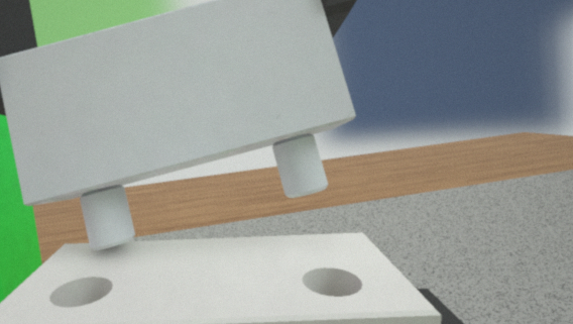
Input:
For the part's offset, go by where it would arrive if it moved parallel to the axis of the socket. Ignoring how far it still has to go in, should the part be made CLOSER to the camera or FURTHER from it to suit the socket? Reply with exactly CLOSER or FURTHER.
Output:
CLOSER

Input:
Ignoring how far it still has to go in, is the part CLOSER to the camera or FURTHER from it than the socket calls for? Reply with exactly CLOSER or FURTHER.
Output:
FURTHER

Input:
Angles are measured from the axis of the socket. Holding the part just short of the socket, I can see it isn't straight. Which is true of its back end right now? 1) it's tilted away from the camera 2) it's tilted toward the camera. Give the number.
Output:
1

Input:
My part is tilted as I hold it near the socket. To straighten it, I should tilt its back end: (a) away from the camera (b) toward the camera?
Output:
b

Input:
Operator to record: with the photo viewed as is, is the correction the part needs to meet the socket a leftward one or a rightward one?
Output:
Leftward

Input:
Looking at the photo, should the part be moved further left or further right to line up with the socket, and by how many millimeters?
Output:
Further left, 0.9 mm

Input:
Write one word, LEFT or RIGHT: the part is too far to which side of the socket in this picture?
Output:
RIGHT

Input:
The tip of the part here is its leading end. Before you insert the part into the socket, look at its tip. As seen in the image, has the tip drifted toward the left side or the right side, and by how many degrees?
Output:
The right side, 12 degrees

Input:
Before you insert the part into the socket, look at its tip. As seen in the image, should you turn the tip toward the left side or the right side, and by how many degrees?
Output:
The left side, 12 degrees

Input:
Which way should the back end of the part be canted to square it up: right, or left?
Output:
It should be canted right.
